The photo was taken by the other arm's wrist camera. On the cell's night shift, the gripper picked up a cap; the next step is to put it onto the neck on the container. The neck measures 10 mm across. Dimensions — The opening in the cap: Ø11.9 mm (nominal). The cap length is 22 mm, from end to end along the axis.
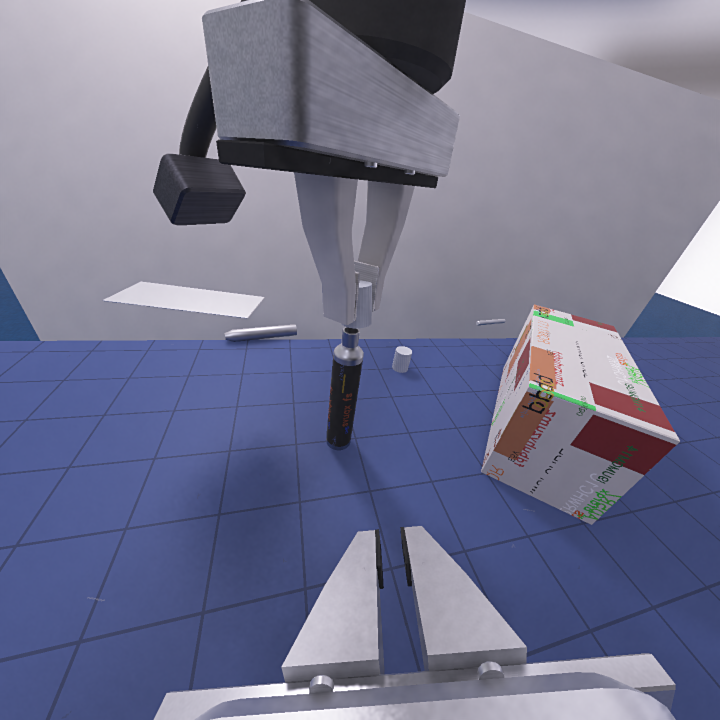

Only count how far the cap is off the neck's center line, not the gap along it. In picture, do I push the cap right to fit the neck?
No
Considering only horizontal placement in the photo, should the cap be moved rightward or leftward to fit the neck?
It should be moved leftward.
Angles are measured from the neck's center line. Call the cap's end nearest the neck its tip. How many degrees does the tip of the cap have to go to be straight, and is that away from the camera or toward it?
6°, away from the camera
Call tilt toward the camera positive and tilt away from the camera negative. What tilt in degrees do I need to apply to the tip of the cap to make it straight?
-6°
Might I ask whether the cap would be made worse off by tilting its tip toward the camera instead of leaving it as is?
Yes
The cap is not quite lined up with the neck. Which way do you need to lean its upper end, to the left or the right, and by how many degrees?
To the right, 7°
